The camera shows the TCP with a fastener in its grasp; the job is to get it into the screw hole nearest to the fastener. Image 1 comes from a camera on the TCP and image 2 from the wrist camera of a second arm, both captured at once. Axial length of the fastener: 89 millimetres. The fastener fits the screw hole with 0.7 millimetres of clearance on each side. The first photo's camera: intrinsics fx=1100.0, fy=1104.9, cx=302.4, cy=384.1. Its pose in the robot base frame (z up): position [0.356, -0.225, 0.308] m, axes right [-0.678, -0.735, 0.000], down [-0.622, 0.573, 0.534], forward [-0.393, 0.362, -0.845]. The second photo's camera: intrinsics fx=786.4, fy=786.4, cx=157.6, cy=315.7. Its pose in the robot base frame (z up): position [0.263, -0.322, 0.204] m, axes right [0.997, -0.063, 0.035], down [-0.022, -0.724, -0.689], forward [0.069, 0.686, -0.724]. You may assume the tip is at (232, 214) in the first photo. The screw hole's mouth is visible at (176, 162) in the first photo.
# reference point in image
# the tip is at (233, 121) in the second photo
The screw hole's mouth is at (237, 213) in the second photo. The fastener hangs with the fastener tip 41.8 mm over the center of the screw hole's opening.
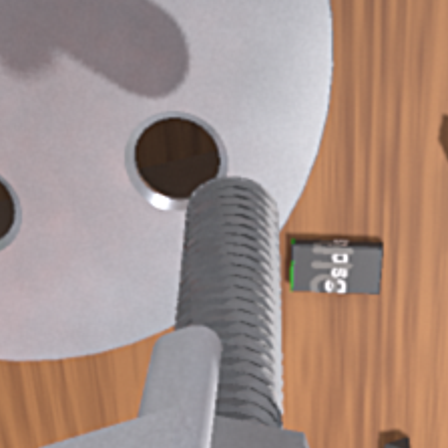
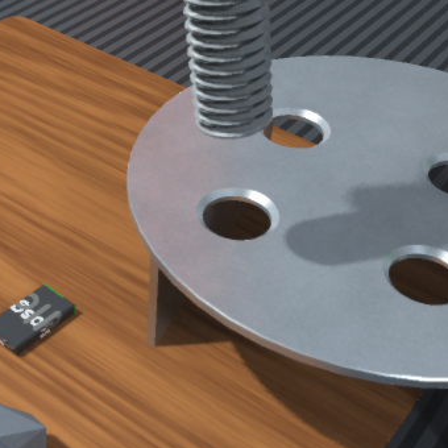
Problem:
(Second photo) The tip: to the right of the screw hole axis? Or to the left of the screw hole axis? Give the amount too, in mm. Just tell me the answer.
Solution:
left, 4 mm
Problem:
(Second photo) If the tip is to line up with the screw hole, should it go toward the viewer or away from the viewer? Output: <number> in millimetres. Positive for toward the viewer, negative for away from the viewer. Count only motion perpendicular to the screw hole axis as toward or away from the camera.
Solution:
-16
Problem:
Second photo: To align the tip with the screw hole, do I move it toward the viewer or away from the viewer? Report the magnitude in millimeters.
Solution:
away, 16 mm
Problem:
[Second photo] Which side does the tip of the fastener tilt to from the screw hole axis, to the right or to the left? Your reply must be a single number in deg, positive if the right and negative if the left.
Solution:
10
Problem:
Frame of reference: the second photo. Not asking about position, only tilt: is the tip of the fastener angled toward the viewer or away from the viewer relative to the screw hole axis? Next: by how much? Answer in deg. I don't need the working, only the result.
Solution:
toward, 4°
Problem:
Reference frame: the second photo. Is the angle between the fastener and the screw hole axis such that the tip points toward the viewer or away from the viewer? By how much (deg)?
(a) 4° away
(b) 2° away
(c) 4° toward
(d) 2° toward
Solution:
c
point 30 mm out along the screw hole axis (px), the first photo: (163, 211)
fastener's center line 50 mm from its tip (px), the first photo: (226, 377)
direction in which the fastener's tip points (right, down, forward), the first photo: [-0.02, -0.68, 0.73]
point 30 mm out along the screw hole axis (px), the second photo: (249, 128)
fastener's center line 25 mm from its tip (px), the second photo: (227, 23)
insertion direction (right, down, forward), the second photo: [-0.04, 0.69, 0.72]
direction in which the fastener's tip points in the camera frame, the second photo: [0.12, 0.75, 0.65]
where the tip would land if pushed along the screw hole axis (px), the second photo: (218, 246)
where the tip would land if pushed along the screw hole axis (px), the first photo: (242, 144)
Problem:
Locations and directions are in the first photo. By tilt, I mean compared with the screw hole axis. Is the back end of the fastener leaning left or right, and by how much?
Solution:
Right, 4°
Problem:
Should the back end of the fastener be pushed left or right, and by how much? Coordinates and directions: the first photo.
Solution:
Left, 4°
